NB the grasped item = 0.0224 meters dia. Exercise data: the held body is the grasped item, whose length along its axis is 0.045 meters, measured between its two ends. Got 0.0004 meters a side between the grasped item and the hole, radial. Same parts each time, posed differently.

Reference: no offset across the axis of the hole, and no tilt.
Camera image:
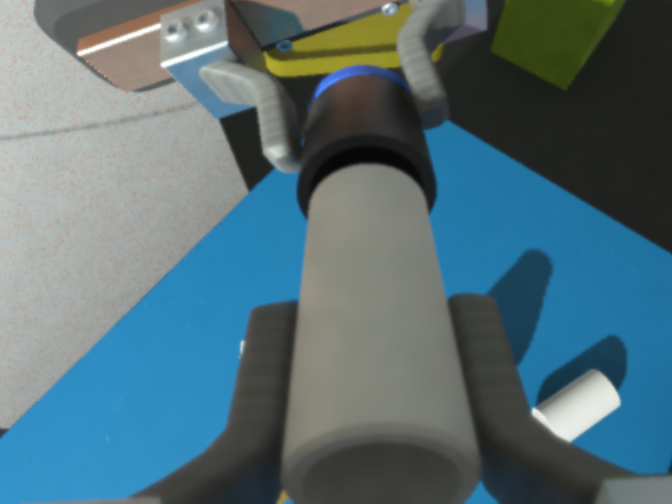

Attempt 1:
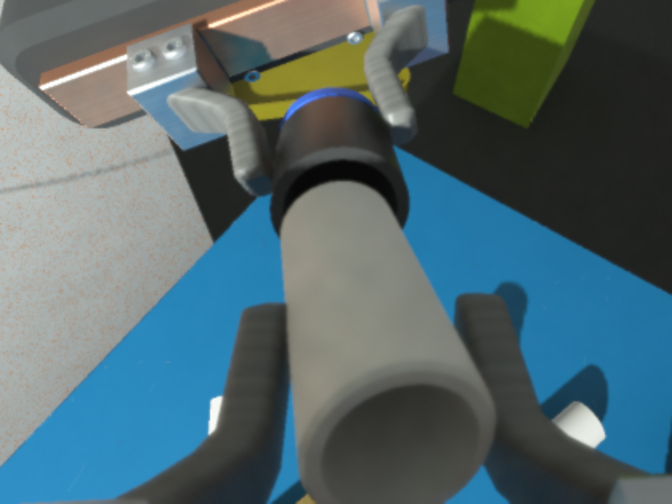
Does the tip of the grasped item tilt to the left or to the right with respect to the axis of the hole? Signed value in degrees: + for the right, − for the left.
-6

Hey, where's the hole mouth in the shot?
(340,209)

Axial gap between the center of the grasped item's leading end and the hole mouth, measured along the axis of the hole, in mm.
5 mm

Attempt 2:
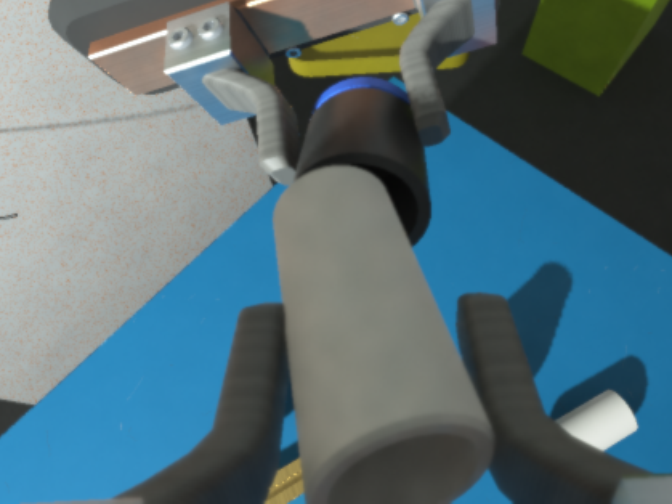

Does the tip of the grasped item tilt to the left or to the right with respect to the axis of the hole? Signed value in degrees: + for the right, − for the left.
-16

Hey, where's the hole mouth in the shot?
(359,211)

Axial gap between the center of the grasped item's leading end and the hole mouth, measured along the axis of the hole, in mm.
3 mm

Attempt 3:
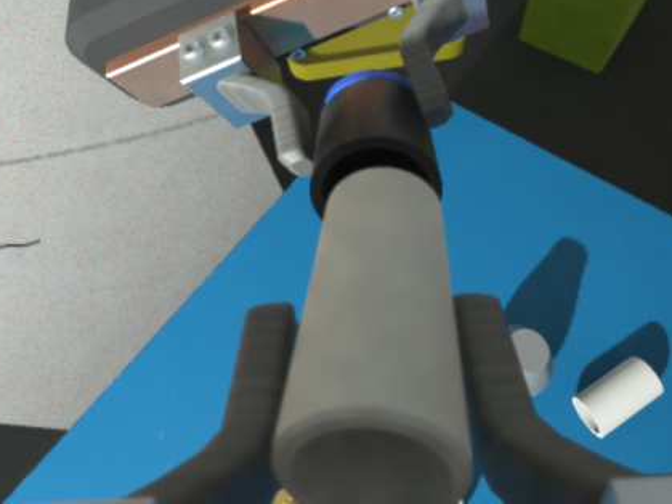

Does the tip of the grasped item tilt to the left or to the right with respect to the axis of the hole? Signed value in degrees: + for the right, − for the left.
4

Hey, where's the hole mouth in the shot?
(376,192)

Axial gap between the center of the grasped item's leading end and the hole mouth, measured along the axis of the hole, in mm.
10 mm

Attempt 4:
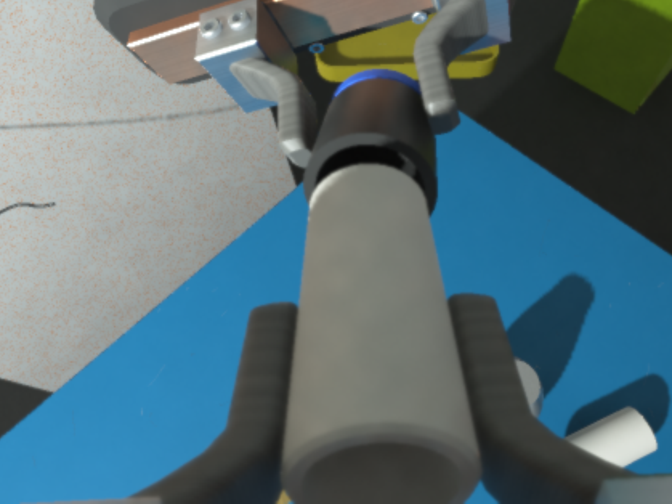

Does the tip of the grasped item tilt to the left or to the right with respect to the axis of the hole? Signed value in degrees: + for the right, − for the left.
-8

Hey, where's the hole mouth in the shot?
(369,191)

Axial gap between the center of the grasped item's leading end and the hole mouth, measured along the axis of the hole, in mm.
9 mm

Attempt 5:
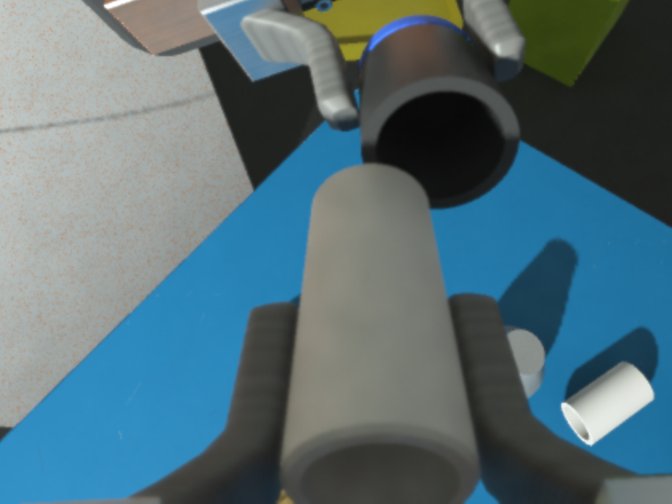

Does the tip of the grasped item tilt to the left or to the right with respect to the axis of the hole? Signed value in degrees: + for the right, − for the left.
1

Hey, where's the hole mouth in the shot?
(440,148)

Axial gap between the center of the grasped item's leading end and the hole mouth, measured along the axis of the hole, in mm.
0 mm

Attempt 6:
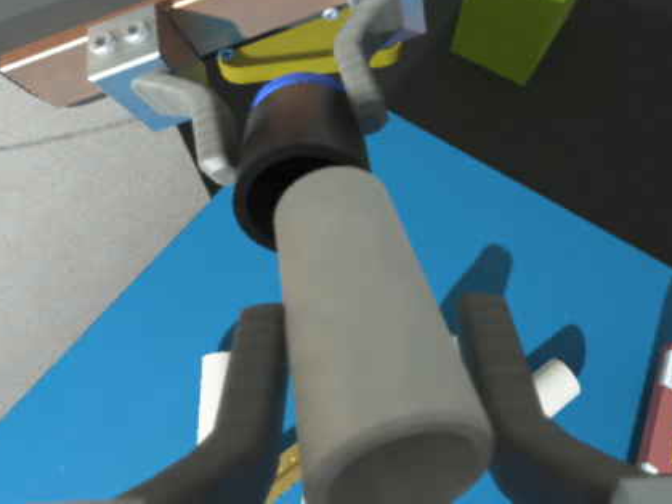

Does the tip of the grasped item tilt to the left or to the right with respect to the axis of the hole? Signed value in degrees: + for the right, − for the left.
-7

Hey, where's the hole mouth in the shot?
(305,203)

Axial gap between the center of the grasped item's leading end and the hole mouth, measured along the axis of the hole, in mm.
4 mm

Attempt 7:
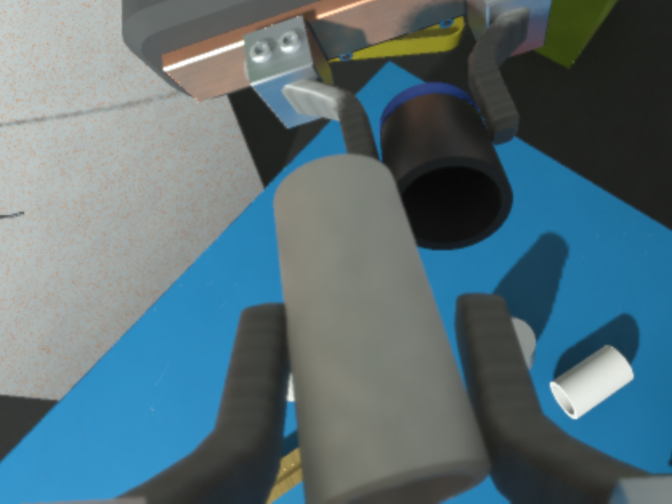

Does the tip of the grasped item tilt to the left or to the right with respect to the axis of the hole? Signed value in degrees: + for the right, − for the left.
-9

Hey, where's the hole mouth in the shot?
(449,206)

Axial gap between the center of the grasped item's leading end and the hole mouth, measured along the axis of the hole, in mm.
13 mm
